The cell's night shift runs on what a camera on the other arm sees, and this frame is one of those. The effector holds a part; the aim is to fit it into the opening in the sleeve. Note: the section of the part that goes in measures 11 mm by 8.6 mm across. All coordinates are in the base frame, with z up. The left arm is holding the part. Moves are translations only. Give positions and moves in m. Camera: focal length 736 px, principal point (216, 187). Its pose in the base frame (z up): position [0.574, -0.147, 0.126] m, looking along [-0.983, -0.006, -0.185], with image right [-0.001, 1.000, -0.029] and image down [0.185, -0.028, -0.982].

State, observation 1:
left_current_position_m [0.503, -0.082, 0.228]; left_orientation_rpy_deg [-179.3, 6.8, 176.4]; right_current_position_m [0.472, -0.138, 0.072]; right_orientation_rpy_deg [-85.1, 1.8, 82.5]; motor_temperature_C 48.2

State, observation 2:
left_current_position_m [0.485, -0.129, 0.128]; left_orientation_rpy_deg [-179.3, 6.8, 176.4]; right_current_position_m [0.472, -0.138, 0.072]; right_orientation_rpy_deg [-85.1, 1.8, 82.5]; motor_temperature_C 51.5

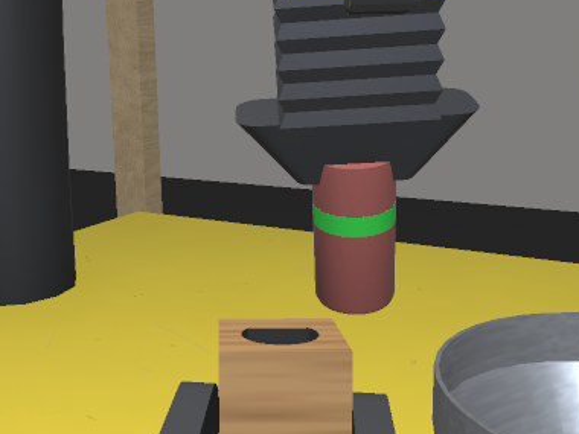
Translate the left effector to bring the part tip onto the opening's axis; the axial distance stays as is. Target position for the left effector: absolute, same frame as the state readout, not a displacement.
[0.484, -0.139, 0.128]
